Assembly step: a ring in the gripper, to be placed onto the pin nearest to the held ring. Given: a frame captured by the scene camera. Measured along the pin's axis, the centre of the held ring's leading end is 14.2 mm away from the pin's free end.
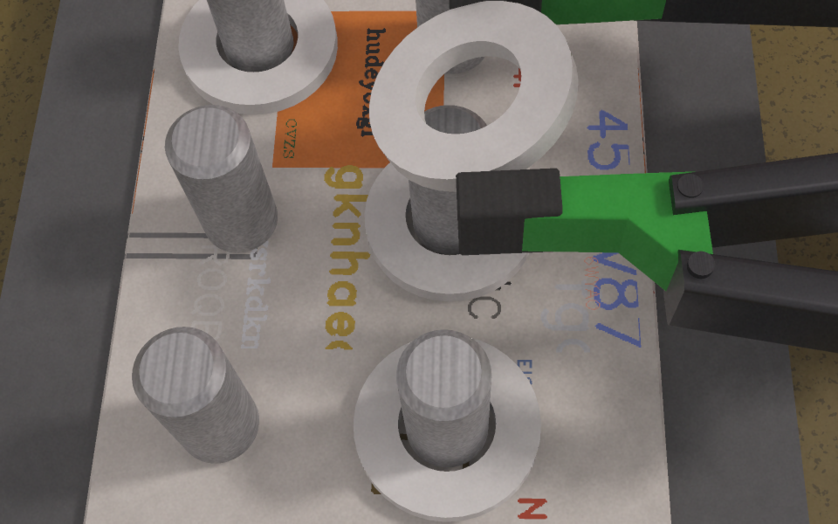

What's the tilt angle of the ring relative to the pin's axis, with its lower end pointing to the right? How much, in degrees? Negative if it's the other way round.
19
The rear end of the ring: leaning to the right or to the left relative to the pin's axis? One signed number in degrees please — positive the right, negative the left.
-19
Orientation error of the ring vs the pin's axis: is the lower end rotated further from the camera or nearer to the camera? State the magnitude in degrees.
4° nearer
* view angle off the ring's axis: 40°
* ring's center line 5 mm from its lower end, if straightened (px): (475, 87)
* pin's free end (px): (447, 137)
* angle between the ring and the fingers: 108°
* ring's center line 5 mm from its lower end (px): (467, 86)
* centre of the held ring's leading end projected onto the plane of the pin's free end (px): (475, 138)
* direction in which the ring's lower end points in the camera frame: [0.36, 0.44, 0.82]
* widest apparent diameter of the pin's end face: 68 px
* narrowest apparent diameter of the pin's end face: 59 px
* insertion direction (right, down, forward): [0.04, 0.41, 0.91]
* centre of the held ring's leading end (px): (475, 101)
